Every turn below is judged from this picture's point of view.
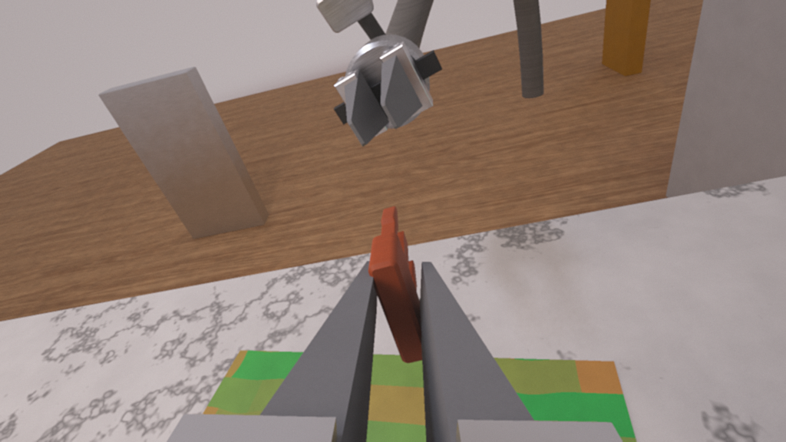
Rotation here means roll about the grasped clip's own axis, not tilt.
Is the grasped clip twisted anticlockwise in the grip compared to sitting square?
Yes

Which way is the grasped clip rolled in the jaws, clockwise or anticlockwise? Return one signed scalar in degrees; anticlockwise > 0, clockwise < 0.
17

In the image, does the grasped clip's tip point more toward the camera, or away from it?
Away
